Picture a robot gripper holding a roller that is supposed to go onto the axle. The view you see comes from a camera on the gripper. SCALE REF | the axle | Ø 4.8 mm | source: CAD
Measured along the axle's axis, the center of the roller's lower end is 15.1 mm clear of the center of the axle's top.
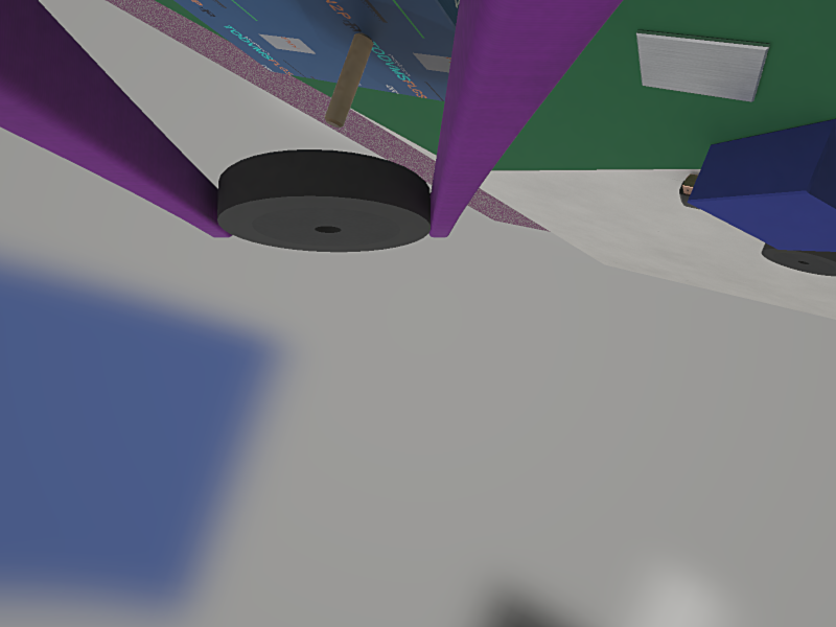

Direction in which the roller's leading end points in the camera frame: [-0.01, -1.00, 0.10]
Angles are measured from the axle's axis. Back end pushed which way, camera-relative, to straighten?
Away from the camera.
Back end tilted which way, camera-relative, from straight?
Toward the camera.
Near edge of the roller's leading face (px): [334, 148]
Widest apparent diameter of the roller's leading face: 211 px
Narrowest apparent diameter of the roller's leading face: 71 px
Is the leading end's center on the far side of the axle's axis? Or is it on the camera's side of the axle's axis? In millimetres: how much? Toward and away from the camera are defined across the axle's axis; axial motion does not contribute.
Camera's side, 4.1 mm
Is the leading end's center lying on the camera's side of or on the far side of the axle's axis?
Camera's side
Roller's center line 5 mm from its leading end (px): [328, 211]
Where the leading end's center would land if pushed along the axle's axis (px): [350, 128]
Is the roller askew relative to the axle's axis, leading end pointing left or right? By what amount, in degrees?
Left, 18.4°
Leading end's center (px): [328, 190]
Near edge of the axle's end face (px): [333, 123]
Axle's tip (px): [332, 124]
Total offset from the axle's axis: 5.8 mm
